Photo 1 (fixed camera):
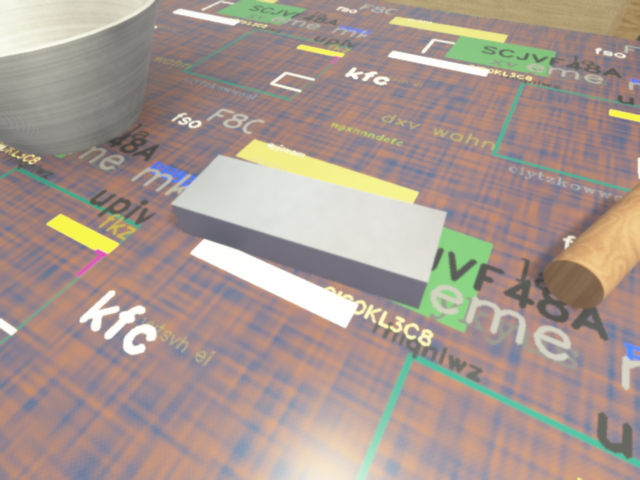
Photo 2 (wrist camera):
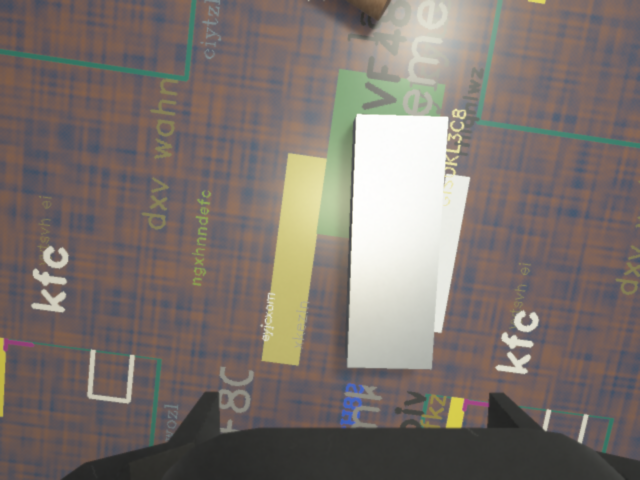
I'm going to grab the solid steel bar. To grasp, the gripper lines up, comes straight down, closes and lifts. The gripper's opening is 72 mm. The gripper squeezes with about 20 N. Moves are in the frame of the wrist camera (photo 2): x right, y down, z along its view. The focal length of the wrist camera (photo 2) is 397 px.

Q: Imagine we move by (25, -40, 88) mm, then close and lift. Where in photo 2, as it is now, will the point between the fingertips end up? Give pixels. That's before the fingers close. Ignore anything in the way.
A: (390, 256)

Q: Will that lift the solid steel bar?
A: Yes.

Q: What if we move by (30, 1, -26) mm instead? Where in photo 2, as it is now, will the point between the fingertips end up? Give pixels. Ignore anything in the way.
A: (511, 476)

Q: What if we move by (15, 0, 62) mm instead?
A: (376, 351)

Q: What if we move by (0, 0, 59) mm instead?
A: (341, 353)

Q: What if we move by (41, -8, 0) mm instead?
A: (506, 386)

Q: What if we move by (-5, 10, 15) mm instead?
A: (335, 429)
